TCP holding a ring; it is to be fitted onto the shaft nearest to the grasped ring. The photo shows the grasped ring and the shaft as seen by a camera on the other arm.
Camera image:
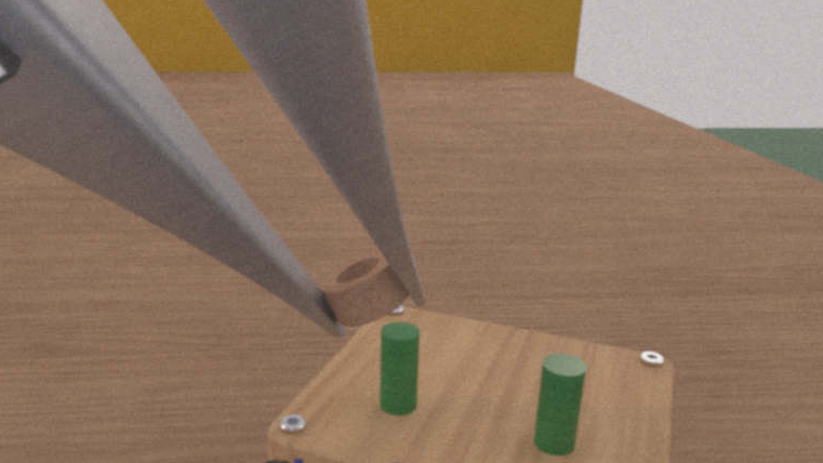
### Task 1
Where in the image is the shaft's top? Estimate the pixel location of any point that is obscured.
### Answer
(400, 330)

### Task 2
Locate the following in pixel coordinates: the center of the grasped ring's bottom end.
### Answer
(375, 304)

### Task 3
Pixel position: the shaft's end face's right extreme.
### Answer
(420, 331)

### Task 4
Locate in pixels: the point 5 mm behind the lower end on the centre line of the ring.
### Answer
(365, 284)

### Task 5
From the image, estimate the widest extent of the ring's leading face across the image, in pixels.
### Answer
80

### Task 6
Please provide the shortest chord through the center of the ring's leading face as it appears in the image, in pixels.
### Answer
29

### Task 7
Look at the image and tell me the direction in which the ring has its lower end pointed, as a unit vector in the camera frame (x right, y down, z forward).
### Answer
[0.43, 0.85, 0.30]

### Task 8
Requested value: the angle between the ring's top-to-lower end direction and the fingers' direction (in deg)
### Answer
26

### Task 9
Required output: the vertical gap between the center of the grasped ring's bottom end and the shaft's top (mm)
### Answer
8.1

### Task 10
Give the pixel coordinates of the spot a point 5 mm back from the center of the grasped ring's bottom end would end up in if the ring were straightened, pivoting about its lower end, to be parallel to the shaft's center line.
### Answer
(375, 282)

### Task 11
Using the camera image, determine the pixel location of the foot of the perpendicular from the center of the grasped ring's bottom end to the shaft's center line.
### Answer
(401, 297)

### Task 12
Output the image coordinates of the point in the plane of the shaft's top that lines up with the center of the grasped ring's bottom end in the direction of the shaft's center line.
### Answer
(374, 338)

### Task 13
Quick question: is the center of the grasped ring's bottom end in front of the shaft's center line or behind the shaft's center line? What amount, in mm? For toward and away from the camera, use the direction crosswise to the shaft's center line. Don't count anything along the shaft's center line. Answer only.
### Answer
3.9 mm in front

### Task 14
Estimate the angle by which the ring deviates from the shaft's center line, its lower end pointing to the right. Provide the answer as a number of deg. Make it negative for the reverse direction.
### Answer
26

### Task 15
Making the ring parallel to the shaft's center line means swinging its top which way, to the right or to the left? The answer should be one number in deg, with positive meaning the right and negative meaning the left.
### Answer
26

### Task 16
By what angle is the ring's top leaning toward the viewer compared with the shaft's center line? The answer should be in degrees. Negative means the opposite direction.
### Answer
-2

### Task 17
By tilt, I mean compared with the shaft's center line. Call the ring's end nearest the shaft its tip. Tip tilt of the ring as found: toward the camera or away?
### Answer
As found, the tip is tilted 2° toward the camera.
